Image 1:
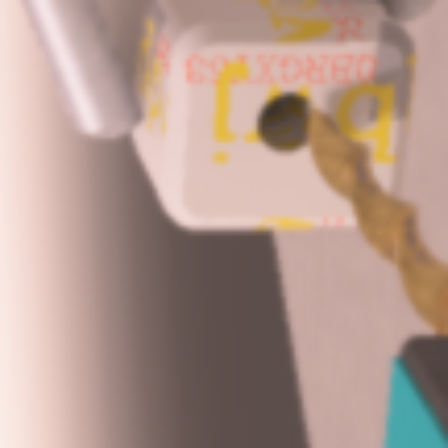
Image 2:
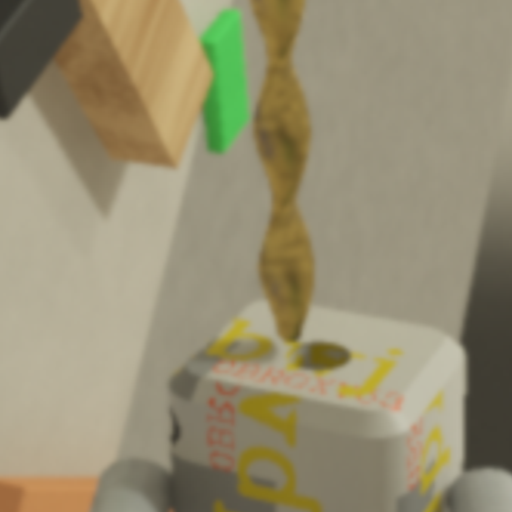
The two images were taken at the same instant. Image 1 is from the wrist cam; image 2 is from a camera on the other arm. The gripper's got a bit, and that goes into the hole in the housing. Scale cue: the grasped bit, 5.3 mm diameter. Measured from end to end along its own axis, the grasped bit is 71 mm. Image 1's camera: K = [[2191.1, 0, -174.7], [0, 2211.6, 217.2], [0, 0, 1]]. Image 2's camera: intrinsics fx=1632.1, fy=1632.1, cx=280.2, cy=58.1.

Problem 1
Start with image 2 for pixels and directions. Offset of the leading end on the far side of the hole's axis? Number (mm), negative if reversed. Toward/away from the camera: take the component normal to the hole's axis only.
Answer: +1.6
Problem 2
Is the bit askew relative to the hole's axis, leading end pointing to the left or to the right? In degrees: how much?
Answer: Right, 1 degree
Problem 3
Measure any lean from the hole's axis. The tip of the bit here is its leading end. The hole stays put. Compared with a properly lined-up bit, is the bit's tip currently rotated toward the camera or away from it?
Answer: The tip is rotated 4° toward the camera.
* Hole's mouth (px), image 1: [287, 122]
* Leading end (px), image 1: [324, 132]
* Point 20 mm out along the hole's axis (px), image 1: [340, 200]
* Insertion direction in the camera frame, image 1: [-0.03, -0.38, 0.93]
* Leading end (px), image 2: [288, 331]
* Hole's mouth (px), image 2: [318, 355]
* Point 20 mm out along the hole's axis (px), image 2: [318, 150]
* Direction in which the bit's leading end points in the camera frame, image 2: [0.03, 0.98, 0.22]
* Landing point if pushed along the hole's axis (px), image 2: [288, 348]
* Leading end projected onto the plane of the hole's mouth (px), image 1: [320, 125]
